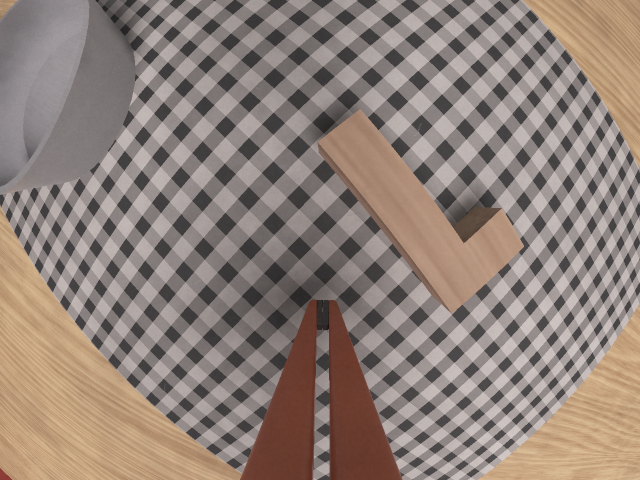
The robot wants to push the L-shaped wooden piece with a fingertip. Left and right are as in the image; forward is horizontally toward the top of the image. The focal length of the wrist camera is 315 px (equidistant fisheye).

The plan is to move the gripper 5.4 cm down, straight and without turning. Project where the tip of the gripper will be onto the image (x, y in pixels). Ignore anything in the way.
[323, 274]

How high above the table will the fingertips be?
-3.7 cm

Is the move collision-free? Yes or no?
No
